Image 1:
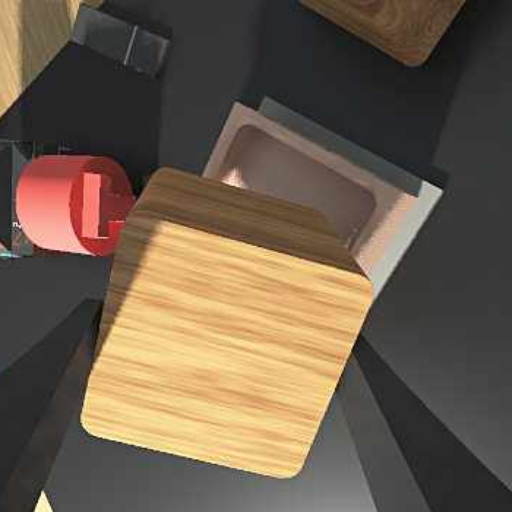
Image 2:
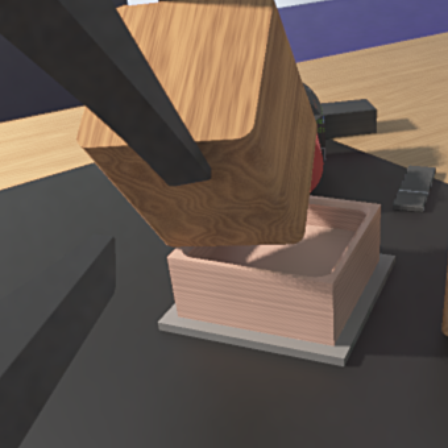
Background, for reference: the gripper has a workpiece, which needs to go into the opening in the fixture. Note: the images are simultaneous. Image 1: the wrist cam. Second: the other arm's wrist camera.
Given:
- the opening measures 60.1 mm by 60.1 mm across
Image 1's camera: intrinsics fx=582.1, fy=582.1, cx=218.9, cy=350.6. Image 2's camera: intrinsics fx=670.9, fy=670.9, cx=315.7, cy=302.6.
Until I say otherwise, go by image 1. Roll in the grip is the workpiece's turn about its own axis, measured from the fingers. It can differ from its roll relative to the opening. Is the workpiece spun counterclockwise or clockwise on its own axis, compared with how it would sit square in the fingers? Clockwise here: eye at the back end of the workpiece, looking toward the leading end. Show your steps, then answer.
Across its leading end, its midline runs from (135, 250) to (301, 295)
Square in the fingers, that would run from (133, 263) to (304, 283)
So it's rolled about 9° clockwise
So: clockwise
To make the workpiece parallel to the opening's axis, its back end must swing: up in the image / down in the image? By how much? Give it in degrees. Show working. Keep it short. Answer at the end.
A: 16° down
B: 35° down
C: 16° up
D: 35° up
Leading end at (219, 273)
50 mm back along its center line: (219, 333)
If it were straight, that would be at (128, 279)
The difference has a component of 52.6 px down in the image
At about 3.7 px/mm, that's 52.6 / 3.7 = 14.2 mm
Its back end leans asin(14.2 / 50) = 16° that way, so its leading end points up in the image
So: C
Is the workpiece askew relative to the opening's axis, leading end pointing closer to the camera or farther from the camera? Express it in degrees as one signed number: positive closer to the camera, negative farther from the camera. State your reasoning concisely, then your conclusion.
Leading end at (219, 273)
50 mm back along its center line: (219, 333)
If it were straight, that would be at (128, 279)
The difference has a component of 73.1 px closer to the camera
At about 3.08 px/mm, that's 73.1 / 3.08 = 23.7 mm
Its back end leans asin(23.7 / 50) = 28° that way, so its leading end points farther from the camera
So: -28
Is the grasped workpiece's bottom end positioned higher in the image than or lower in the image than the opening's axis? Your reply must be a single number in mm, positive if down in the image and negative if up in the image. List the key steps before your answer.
Leading end at (219, 273), opening at (265, 233)
Gap along the axis ≈ 19.5 mm
Pushed straight in, it lands at (245, 271)
Its miss has a component of 38.0 px down in the image
Scale that way ≈ 2.75 px/mm
Offset = 38.0 / 2.75 = 13.8 mm
So: 13.8
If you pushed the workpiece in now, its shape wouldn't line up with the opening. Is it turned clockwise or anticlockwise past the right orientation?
It's turned anticlockwise past it.
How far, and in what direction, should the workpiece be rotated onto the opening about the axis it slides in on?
10 degrees clockwise
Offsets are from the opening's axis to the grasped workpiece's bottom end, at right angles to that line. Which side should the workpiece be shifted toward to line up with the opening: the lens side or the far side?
the lens side
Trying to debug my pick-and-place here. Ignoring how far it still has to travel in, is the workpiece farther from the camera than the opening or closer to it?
Farther
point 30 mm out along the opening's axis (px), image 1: (225, 231)
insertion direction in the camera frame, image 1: [0.50, -0.15, 0.85]
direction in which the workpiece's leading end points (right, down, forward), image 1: [0.00, -0.44, 0.90]
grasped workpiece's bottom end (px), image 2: (241, 181)
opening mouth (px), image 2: (280, 229)
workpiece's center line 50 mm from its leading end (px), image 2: (195, 101)
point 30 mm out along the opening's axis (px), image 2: (275, 161)
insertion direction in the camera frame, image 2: [0.03, 0.83, 0.56]
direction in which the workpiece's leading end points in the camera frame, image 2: [0.21, 0.39, 0.89]
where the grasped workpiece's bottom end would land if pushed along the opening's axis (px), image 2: (245, 224)
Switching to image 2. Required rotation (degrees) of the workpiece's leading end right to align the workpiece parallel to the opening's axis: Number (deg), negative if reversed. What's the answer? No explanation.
-14
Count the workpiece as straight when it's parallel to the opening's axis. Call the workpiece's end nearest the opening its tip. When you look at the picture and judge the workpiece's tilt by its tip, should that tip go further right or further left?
The tip should go further left.
